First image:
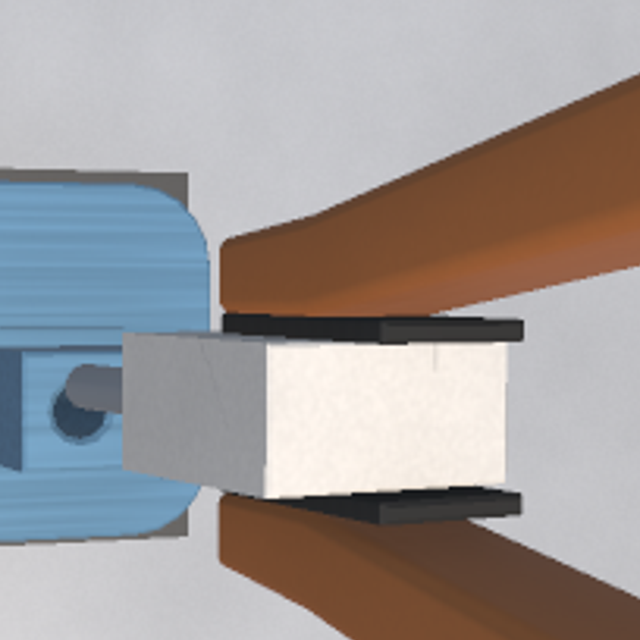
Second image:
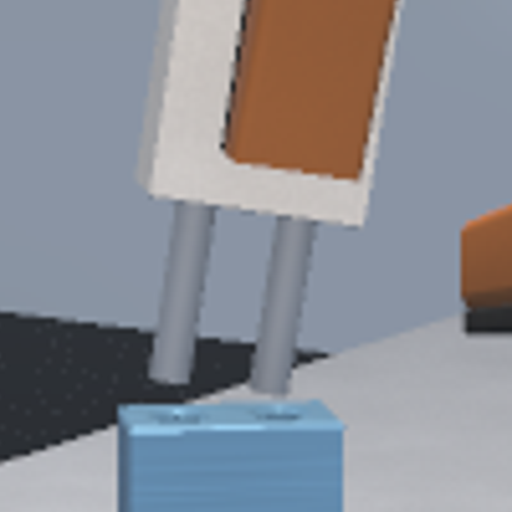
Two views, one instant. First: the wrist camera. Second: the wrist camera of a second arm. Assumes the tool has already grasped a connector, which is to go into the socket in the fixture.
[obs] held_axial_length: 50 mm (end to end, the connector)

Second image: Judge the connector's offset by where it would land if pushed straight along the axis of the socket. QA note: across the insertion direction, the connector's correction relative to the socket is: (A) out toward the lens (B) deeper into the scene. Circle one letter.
A
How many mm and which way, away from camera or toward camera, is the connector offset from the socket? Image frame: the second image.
3 mm away from the camera.
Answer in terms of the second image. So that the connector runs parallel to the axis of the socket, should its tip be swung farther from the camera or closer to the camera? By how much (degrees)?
0 degrees
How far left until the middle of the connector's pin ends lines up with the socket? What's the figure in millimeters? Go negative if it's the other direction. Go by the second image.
-1
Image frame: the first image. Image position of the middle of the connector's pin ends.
(136, 384)
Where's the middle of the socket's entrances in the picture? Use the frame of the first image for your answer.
(134, 409)
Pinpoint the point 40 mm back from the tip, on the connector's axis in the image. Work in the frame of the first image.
(333, 408)
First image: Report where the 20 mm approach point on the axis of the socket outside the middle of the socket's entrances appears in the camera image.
(196, 420)
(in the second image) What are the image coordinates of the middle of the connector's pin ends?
(219, 385)
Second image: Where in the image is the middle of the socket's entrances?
(229, 414)
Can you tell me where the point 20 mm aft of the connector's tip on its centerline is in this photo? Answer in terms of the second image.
(245, 220)
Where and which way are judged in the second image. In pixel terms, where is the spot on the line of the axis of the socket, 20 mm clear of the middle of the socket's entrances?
(230, 246)
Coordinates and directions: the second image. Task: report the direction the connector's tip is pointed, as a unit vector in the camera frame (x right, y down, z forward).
[-0.19, 0.96, 0.20]
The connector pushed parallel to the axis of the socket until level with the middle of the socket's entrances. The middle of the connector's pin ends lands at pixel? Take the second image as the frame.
(219, 409)
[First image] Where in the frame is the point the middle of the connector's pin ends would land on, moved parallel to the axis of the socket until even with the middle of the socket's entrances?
(128, 383)
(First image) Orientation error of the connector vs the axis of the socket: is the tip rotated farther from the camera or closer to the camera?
Closer
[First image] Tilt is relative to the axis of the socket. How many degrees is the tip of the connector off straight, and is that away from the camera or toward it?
9°, toward the camera
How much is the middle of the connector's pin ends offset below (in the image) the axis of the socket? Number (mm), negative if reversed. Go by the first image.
-3
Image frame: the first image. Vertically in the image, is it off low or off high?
High
